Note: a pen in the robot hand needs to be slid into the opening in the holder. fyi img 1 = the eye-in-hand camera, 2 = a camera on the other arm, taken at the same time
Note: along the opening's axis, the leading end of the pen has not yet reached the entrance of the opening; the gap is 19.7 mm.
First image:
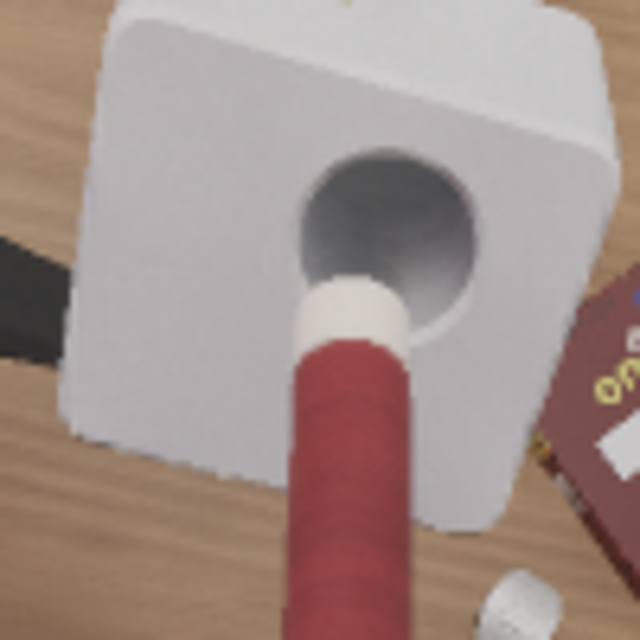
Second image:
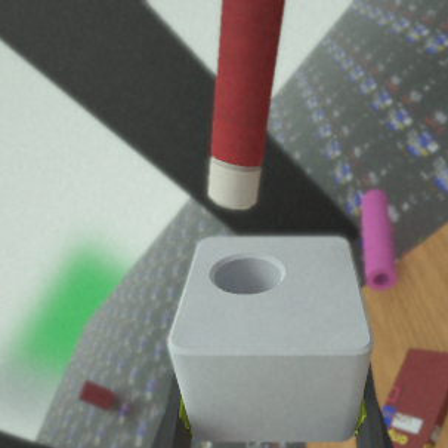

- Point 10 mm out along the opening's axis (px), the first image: (385, 300)
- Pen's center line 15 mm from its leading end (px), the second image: (240, 123)
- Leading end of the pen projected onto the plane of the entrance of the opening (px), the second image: (239, 279)
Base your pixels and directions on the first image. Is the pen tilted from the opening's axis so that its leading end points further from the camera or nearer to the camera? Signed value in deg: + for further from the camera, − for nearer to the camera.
-11.7
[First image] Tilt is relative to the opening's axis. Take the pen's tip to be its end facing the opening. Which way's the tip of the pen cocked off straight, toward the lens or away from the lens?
Toward
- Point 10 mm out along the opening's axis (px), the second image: (244, 236)
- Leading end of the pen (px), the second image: (232, 201)
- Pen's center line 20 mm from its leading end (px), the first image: (350, 479)
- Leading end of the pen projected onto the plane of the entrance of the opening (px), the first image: (359, 225)
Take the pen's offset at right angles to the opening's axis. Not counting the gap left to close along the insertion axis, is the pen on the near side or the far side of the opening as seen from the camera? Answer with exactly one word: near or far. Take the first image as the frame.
near
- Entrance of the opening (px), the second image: (247, 272)
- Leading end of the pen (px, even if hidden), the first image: (352, 320)
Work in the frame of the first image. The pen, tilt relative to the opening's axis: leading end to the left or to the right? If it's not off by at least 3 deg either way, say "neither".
neither
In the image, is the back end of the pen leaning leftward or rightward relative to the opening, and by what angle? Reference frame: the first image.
Rightward, 1.8°
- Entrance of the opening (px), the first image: (387, 253)
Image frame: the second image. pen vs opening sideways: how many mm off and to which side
2.2 mm, left
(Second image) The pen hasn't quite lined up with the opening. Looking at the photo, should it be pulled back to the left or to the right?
It should be pulled back to the right.
